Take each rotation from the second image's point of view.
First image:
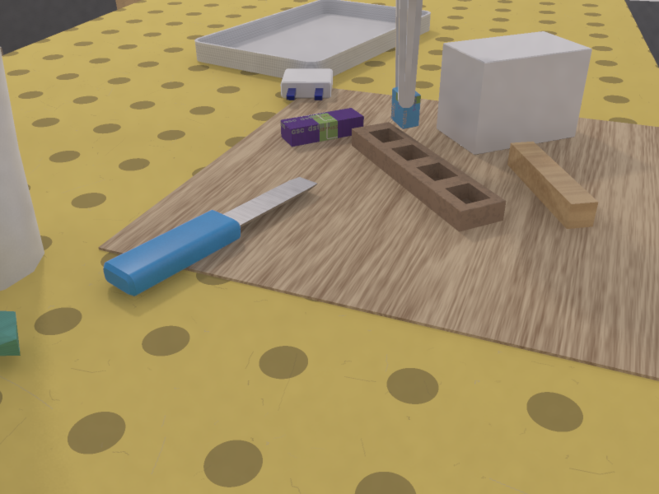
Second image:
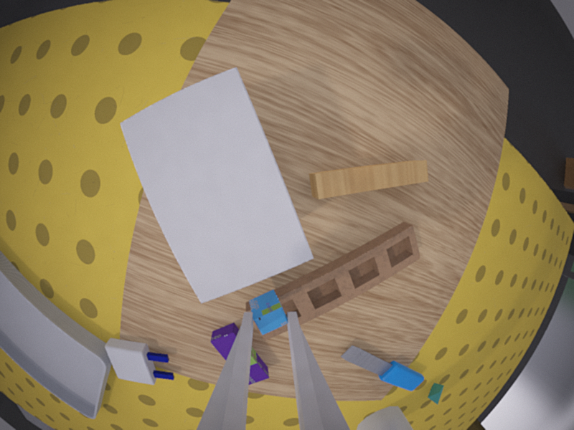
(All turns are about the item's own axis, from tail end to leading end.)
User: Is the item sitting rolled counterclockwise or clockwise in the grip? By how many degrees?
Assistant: Counterclockwise, 22.8°
